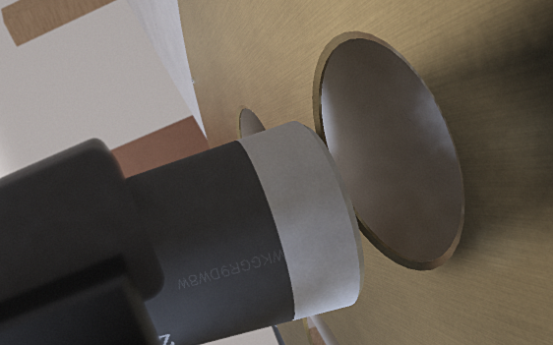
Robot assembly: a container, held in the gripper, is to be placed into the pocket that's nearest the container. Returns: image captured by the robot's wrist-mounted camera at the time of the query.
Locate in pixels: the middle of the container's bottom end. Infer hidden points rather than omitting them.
(323, 211)
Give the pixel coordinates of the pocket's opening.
(372, 157)
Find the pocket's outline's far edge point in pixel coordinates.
(331, 176)
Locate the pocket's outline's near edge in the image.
(439, 124)
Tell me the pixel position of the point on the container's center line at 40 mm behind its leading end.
(192, 251)
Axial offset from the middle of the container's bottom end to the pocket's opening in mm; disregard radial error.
11.0 mm
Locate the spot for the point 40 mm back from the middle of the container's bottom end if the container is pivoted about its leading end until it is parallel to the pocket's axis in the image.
(196, 261)
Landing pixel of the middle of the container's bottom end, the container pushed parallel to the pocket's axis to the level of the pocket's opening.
(360, 197)
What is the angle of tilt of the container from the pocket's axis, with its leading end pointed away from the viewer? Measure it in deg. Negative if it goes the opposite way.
-4
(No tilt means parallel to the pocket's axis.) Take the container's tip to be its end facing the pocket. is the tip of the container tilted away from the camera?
no
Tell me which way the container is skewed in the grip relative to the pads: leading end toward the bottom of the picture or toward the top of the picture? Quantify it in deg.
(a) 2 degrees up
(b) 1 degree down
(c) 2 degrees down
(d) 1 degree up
c
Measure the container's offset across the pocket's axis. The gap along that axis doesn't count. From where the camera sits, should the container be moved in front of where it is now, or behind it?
in front
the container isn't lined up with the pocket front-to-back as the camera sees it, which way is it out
back, away from the camera
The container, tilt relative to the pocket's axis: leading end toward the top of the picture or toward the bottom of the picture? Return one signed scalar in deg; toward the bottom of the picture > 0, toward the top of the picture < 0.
5
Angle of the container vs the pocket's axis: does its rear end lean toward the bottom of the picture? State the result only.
no
